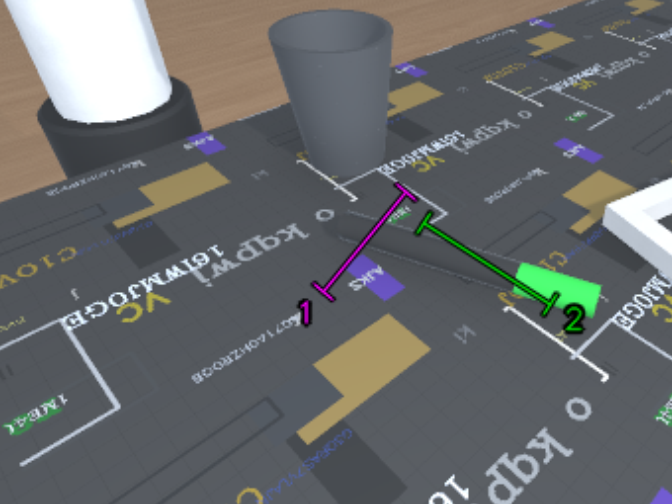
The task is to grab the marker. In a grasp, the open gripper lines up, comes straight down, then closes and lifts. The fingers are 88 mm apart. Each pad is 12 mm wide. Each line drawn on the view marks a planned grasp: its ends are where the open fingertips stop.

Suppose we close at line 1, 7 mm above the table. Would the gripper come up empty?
No.
